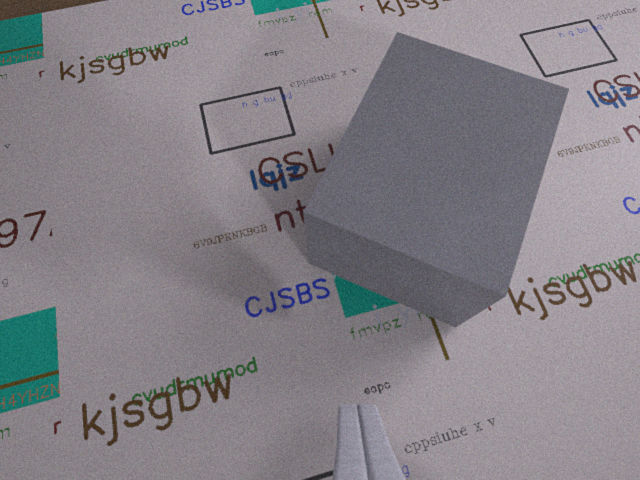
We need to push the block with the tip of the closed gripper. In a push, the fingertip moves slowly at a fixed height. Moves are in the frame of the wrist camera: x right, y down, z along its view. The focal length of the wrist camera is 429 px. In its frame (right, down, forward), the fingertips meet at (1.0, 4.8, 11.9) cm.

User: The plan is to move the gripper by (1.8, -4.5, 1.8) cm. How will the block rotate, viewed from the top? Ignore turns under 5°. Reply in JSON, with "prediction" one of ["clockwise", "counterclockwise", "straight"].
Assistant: {"prediction": "straight"}
